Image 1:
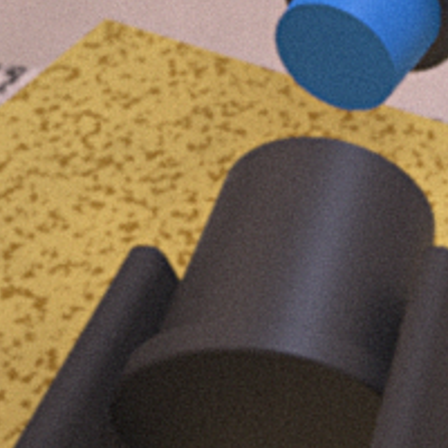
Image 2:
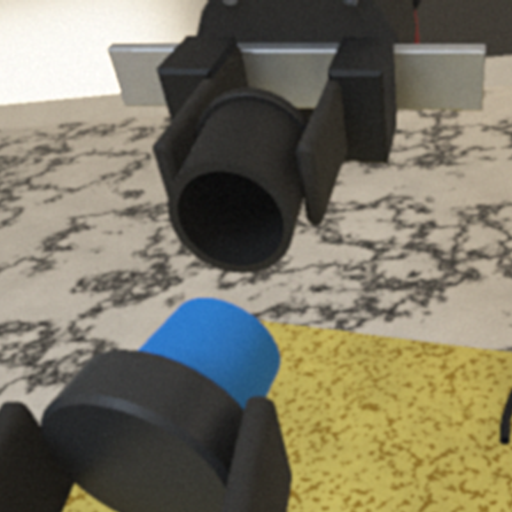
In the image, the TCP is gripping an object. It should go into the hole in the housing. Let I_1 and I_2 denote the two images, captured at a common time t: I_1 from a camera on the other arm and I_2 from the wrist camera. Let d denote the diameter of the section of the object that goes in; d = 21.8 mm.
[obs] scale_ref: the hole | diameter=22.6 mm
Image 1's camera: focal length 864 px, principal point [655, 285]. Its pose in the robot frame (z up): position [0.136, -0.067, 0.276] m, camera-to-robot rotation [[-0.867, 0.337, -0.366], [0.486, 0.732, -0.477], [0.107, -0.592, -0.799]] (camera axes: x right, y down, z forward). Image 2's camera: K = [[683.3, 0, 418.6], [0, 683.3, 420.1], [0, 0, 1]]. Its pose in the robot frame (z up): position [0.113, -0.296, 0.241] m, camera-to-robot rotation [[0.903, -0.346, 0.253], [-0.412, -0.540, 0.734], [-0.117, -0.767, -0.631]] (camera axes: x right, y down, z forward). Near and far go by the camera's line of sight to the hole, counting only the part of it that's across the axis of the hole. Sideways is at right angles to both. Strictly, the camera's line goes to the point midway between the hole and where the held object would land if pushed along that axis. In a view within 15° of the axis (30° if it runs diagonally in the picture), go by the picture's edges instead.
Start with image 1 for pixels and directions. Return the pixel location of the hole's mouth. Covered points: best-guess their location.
[331, 218]

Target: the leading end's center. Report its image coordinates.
[335, 59]

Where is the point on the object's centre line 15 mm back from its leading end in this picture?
[371, 13]

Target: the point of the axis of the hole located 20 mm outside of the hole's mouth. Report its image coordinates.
[357, 126]

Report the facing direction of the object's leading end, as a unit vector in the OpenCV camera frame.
[-0.17, 0.72, -0.67]

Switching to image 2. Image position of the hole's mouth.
[231, 220]

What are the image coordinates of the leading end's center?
[226, 344]

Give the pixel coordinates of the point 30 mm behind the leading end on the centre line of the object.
[137, 474]

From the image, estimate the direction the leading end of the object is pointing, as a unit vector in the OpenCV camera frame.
[0.25, -0.71, 0.66]

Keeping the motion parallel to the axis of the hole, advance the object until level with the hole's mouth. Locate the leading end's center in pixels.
[265, 224]

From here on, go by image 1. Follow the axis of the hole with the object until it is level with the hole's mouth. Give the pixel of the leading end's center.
[277, 226]

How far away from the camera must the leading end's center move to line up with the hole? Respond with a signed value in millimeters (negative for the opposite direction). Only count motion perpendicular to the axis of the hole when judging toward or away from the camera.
-4.2

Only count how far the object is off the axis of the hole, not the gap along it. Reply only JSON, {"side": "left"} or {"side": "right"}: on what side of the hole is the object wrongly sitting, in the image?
{"side": "left"}

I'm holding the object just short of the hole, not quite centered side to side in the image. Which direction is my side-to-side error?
Leftward.

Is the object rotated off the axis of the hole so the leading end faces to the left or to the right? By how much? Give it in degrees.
left, 12°

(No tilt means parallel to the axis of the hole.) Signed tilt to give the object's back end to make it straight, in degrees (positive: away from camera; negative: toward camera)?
+6°

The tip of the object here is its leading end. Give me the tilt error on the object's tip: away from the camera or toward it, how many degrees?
Away from the camera, 6°

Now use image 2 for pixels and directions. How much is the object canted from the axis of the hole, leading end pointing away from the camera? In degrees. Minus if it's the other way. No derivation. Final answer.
-6

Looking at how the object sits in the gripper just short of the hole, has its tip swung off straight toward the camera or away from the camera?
Its tip has swung 6° toward the camera.
